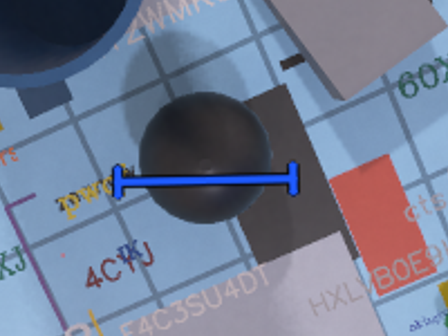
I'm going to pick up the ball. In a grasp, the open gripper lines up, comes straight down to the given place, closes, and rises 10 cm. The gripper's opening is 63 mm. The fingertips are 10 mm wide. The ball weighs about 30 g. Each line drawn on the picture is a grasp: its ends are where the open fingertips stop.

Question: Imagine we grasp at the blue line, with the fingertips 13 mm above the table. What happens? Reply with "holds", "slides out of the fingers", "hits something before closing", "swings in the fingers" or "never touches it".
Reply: holds
